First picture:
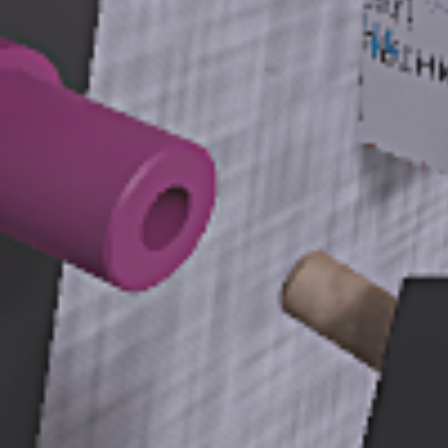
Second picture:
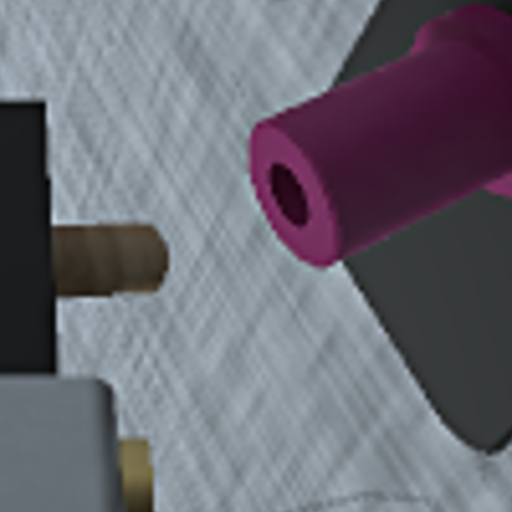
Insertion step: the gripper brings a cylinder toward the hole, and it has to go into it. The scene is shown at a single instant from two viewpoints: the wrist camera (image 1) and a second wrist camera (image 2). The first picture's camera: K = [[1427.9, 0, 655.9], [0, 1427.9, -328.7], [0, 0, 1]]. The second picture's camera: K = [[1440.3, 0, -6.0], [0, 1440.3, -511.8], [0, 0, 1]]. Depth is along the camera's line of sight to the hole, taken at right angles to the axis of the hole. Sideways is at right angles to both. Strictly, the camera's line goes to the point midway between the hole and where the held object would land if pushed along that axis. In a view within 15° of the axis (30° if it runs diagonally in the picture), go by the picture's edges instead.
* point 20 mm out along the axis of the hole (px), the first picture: (350, 301)
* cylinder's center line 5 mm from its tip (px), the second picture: (107, 259)
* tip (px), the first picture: (293, 275)
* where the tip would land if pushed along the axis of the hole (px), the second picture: (288, 194)
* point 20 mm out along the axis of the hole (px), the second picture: (98, 286)
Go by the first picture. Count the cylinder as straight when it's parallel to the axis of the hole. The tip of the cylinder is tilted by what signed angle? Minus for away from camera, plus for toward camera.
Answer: +20°
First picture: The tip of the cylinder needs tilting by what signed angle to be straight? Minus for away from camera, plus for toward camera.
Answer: -20°
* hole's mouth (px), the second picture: (288, 194)
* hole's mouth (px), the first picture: (166, 218)
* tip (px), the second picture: (156, 256)
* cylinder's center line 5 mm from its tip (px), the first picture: (344, 307)
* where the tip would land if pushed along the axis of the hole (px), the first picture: (167, 217)
